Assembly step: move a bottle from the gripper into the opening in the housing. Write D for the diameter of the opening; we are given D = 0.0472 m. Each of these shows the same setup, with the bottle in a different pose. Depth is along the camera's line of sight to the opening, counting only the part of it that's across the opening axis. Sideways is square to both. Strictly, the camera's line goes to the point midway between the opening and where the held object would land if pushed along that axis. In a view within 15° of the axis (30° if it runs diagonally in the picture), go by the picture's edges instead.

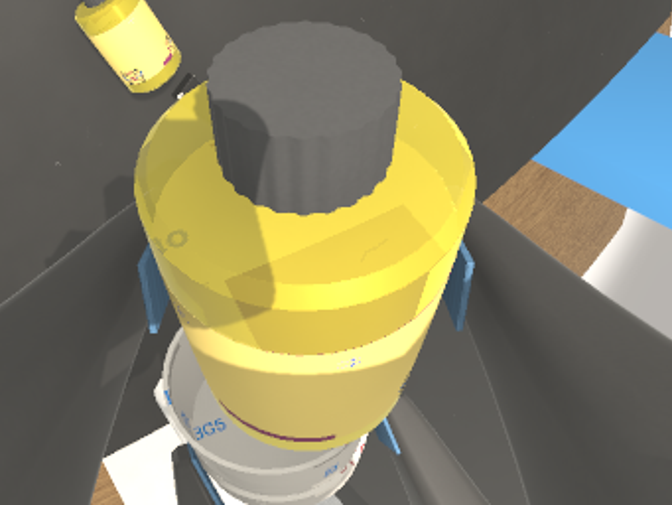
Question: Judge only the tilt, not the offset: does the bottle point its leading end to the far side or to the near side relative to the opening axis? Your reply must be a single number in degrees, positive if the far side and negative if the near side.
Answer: 0
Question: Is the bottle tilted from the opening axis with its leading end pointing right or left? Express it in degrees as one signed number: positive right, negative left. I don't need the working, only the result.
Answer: 0
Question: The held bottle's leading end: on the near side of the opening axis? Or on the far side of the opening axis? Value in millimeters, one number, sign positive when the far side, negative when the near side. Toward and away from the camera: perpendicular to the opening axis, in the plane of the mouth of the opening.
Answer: 1.2
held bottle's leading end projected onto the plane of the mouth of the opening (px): (306,366)

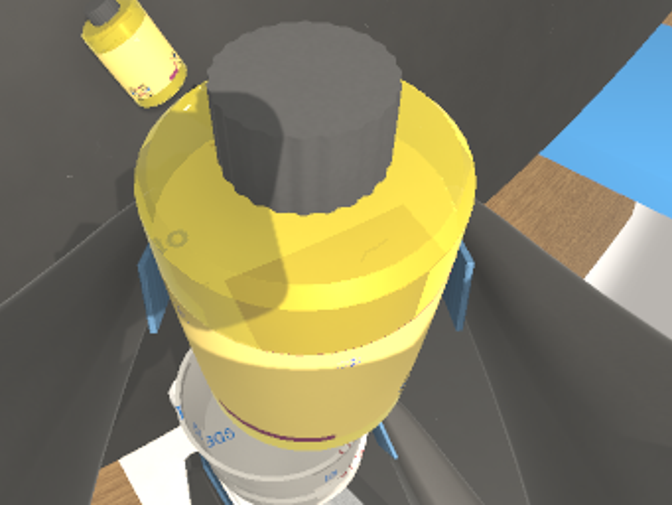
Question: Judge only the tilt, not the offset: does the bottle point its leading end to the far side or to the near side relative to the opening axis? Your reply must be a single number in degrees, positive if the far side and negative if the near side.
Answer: 0
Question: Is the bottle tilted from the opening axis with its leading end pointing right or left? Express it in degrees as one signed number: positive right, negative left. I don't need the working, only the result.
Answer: -2
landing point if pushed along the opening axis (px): (308,384)

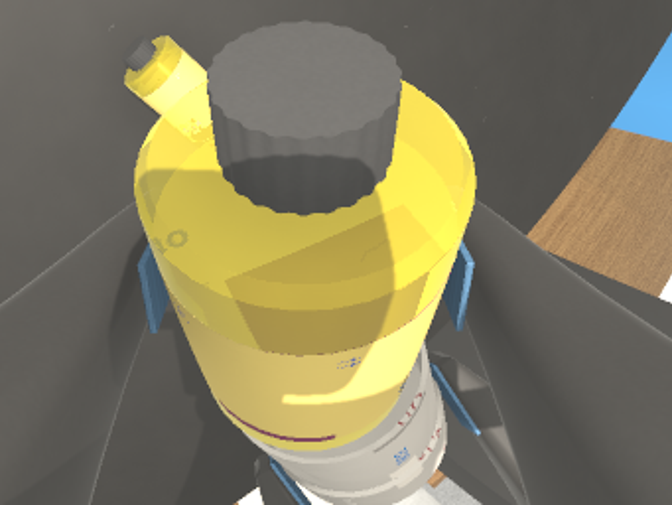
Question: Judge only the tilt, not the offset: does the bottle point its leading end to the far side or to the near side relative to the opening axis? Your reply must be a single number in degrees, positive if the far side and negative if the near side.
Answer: 9
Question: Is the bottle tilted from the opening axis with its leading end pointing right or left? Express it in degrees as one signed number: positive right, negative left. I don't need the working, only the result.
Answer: -12
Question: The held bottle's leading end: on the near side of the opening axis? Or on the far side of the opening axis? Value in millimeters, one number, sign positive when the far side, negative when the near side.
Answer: -0.4
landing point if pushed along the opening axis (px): (315,374)

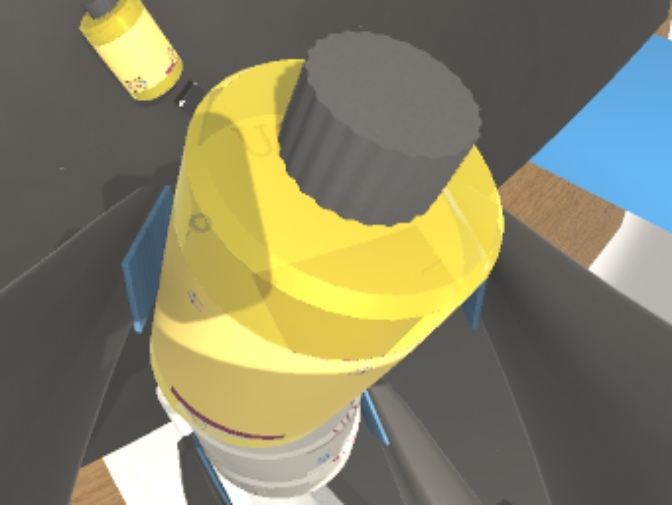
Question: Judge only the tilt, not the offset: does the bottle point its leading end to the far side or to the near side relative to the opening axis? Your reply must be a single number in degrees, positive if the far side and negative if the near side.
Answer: 4
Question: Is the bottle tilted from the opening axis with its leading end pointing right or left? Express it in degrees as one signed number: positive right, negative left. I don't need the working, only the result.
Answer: -16
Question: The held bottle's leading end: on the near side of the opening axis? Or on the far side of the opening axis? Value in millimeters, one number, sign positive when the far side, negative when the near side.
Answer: -2.9
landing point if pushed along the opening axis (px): (255,380)

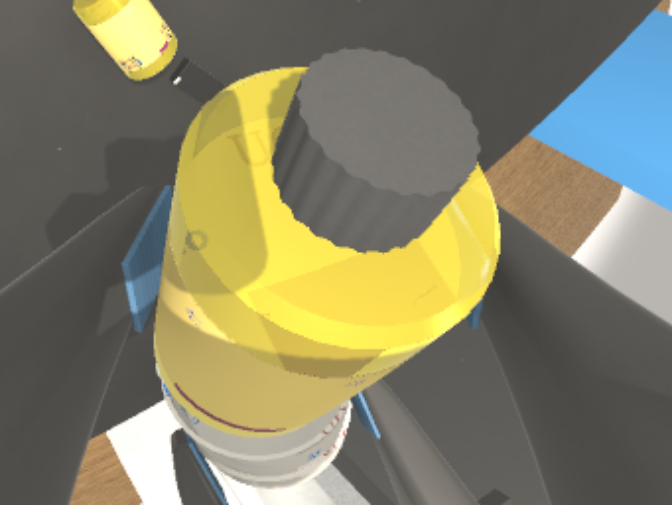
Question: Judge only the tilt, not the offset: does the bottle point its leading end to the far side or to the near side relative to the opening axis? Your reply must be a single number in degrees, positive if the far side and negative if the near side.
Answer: 6
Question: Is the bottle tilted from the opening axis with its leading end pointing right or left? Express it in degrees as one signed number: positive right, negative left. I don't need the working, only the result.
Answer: -15
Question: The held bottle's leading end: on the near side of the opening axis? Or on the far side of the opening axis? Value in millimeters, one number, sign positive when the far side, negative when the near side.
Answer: 0.5
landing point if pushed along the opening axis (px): (256,366)

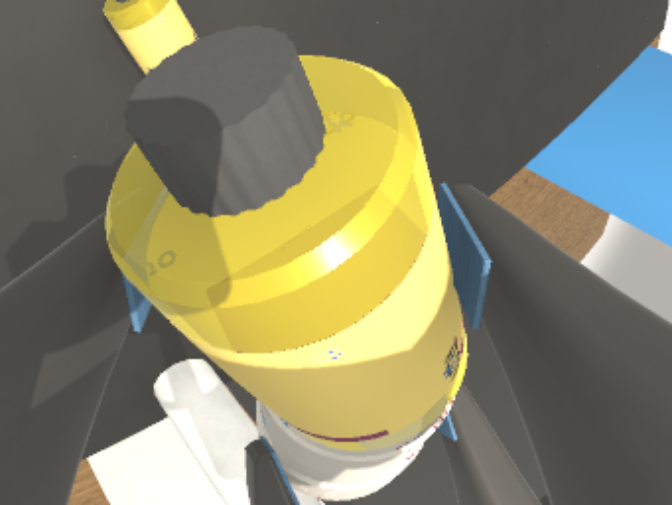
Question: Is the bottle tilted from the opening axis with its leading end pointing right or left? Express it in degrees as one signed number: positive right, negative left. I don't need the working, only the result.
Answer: 20
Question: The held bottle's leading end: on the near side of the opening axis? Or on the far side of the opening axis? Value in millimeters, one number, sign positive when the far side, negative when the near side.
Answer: -2.6
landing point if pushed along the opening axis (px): (360,376)

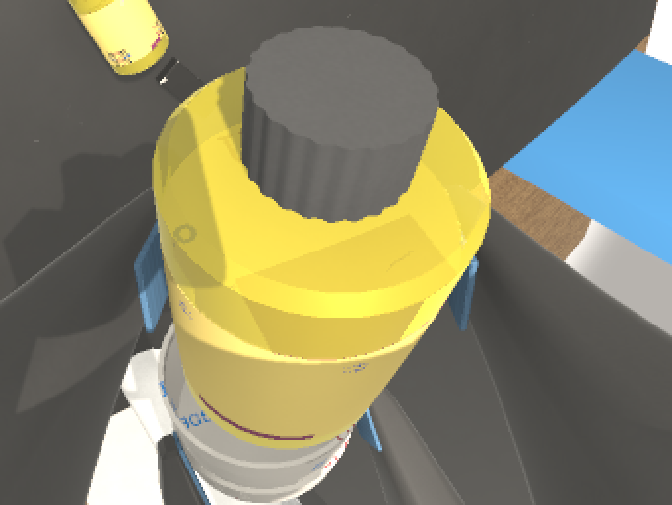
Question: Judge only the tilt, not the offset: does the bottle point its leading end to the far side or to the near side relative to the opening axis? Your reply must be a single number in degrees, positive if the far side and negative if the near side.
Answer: 0
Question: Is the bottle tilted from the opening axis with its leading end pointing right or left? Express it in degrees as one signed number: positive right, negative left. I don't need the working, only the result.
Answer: -2
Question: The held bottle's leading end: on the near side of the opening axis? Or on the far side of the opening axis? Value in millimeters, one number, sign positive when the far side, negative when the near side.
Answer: 1.4
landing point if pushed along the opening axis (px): (281,364)

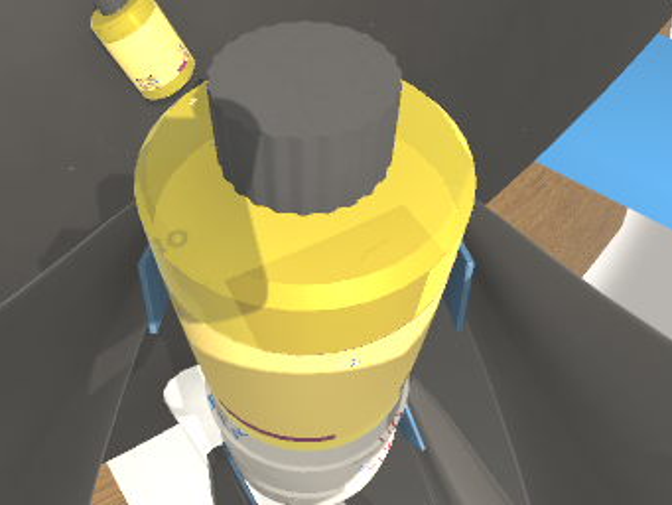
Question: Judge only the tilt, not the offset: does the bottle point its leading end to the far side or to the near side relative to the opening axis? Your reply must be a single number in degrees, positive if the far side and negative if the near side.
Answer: 0
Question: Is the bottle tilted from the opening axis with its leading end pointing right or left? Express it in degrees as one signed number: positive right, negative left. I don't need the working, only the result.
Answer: 0
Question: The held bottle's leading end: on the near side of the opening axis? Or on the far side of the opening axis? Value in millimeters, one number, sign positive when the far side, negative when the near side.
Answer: 0.0
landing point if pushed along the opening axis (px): (306,376)
